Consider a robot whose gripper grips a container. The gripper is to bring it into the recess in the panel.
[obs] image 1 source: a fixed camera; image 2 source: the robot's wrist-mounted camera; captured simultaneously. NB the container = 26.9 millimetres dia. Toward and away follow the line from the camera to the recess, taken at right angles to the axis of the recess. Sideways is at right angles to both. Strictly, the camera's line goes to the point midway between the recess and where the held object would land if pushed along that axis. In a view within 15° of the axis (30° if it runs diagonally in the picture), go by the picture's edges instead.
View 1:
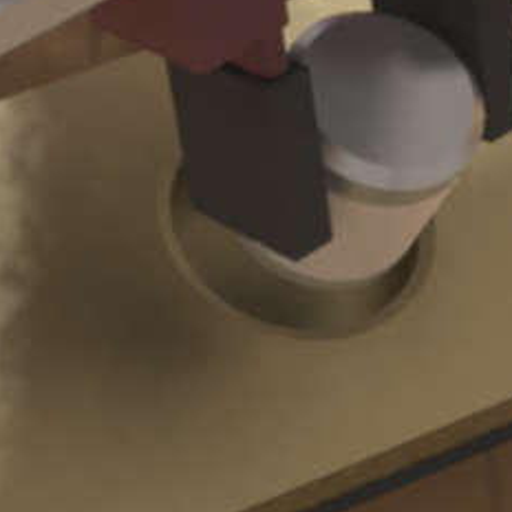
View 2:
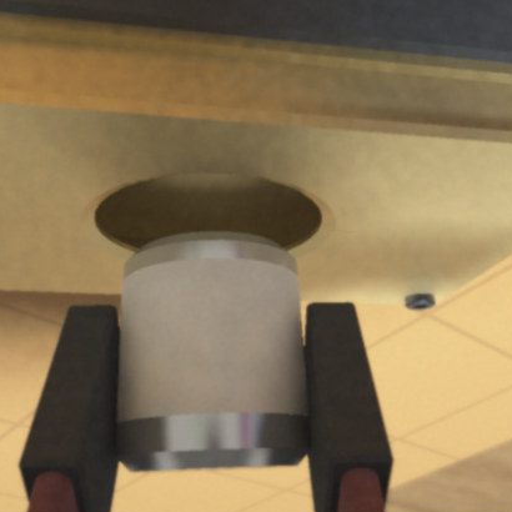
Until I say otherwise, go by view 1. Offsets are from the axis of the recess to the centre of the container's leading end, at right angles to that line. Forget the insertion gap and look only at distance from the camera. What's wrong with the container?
Too close to the camera.
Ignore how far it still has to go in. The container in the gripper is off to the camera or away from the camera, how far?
To the camera, 0.6 mm.
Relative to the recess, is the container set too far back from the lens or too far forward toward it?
Too far forward toward the lens, 0.6 mm.
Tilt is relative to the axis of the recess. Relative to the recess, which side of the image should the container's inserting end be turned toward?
Right
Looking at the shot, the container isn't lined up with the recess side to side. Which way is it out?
Right
